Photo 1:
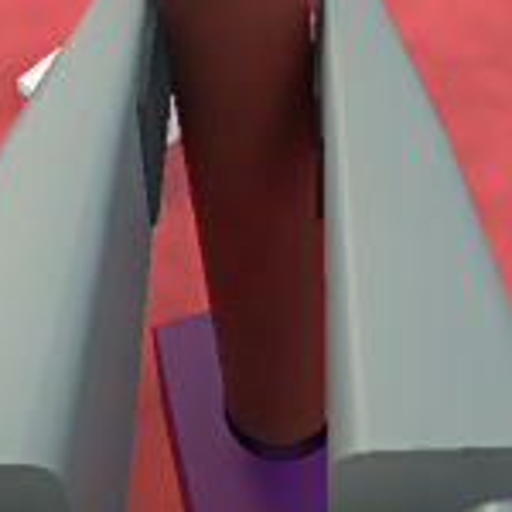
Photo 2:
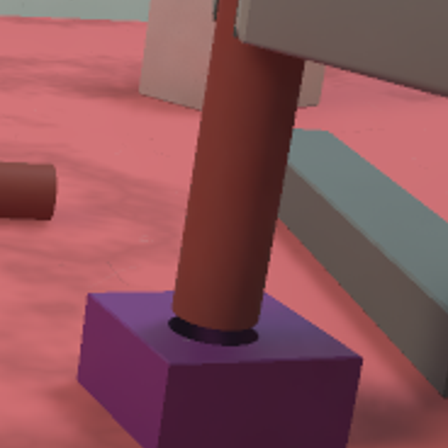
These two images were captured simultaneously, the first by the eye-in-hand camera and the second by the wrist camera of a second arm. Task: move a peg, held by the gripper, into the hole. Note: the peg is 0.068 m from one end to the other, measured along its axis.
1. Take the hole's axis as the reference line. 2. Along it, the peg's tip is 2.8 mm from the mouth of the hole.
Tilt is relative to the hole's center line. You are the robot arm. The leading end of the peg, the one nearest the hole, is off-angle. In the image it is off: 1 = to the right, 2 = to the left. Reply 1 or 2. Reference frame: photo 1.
1
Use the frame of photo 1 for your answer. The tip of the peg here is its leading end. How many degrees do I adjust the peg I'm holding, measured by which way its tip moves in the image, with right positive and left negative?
-3°
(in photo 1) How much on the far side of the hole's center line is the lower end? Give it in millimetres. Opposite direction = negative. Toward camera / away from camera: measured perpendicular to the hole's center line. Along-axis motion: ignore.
0.1
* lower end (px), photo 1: (284, 383)
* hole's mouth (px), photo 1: (284, 398)
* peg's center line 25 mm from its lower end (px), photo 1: (265, 243)
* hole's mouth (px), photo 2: (213, 329)
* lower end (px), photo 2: (215, 312)
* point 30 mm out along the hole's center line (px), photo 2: (240, 148)
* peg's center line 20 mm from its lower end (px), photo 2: (234, 195)
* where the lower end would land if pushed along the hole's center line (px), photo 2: (212, 329)
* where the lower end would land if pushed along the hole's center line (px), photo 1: (285, 398)
